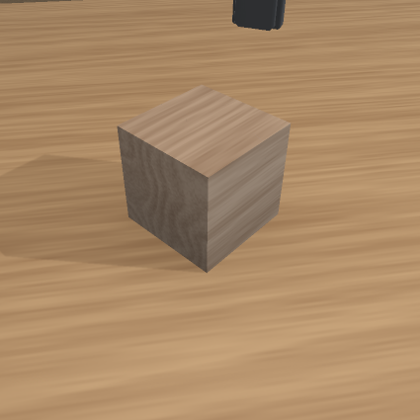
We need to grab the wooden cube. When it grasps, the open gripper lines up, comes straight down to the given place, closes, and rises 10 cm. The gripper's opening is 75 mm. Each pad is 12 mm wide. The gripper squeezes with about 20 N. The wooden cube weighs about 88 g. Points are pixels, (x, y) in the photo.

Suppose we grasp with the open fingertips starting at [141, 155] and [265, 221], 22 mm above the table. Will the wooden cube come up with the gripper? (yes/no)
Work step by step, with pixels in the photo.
Way in: clear.
The fingers overlap it by 30 mm from their tips.
Width at the pads: 52 mm
Once gripped, the pads press on it head-on.
Weight: about 88 g
Center of mass: [204, 173], 5 mm horizontally from the middle of where it's gripped
The pads can hold that.
Answer: yes
